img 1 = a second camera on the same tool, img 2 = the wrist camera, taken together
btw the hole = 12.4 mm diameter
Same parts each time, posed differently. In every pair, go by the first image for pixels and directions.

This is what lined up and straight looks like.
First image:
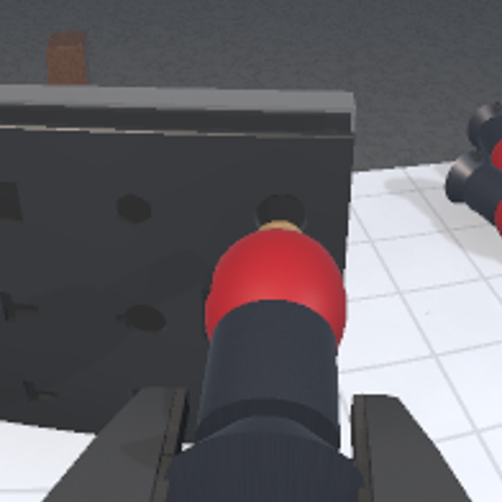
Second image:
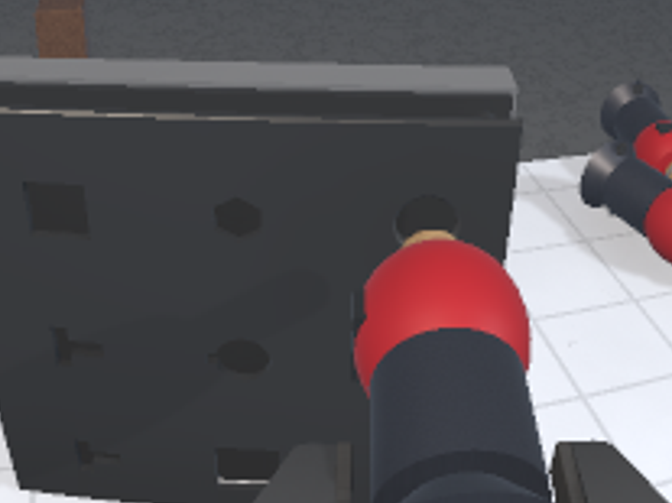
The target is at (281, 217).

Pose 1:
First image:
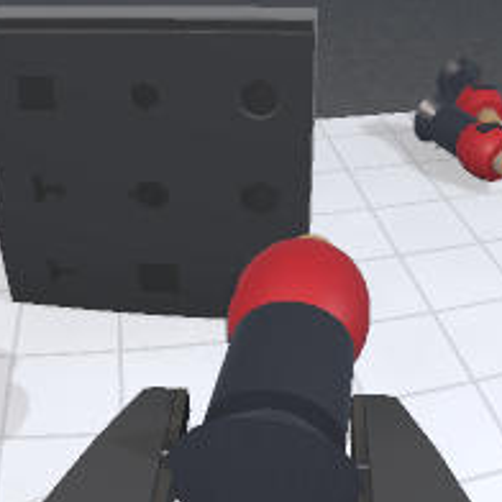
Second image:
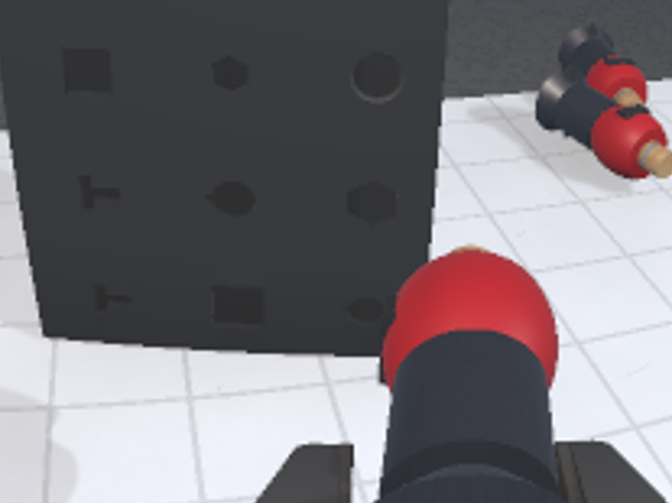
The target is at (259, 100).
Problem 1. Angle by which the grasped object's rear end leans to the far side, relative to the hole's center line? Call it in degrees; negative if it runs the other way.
-3.8

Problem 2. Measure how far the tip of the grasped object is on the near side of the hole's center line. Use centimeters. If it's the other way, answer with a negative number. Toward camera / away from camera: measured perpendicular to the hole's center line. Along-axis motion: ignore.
-1.0

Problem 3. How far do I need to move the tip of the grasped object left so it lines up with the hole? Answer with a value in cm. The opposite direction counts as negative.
+1.6

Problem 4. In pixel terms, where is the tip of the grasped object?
(311, 254)

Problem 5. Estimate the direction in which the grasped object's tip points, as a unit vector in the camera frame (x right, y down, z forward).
[0.18, -0.29, 0.94]
